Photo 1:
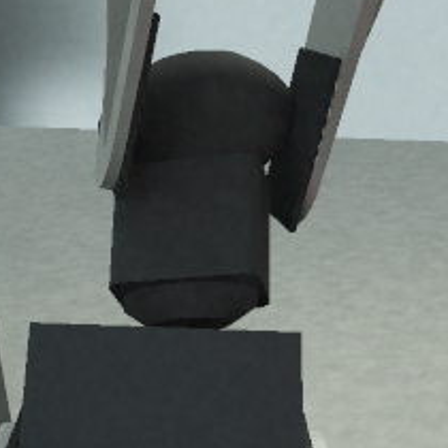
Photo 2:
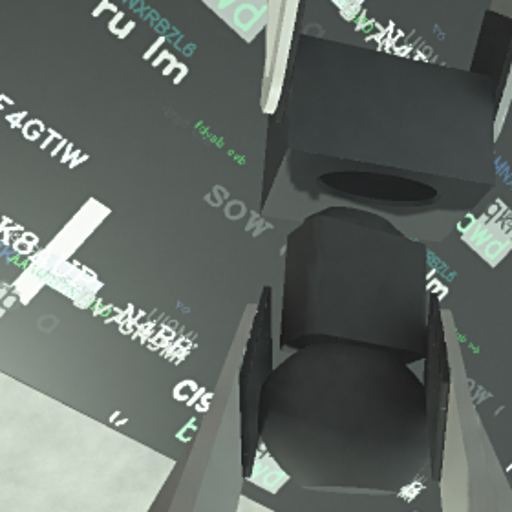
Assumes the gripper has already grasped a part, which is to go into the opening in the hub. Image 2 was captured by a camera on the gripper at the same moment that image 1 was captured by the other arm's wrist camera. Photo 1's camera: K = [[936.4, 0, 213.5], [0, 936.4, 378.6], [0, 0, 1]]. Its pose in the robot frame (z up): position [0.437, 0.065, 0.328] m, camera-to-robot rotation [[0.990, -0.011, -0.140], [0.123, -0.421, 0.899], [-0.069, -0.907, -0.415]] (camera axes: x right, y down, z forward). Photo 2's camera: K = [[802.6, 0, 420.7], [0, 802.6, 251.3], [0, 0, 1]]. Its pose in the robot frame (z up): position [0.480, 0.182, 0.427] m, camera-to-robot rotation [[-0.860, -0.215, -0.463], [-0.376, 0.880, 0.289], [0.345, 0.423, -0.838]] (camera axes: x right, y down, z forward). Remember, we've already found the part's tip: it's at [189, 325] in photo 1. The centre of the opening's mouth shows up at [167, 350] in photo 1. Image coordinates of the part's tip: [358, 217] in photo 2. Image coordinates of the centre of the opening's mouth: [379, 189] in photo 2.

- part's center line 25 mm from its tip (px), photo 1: [192, 212]
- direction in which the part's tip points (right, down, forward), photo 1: [-0.02, 0.94, -0.33]
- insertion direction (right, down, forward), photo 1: [-0.02, 0.94, -0.33]
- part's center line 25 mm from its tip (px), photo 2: [355, 319]
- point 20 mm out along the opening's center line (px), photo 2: [377, 268]
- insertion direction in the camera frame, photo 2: [0.00, -0.92, 0.39]
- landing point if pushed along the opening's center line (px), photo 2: [359, 192]
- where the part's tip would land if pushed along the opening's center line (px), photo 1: [188, 356]
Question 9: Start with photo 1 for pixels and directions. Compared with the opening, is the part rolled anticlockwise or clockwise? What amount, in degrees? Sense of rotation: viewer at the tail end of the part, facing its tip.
14.7° clockwise
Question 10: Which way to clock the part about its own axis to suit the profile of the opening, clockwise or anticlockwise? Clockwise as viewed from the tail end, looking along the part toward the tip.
anticlockwise
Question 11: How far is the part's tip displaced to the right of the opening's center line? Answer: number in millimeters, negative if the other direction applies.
4
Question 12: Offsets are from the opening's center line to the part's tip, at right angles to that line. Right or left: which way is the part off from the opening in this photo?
It's off to the right.
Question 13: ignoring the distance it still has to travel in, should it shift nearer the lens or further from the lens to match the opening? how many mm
nearer the lens, 3 mm
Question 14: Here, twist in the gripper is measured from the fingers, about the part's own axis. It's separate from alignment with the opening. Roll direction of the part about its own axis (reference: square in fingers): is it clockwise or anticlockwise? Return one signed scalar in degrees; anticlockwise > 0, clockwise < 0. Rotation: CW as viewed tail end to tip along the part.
-30.1
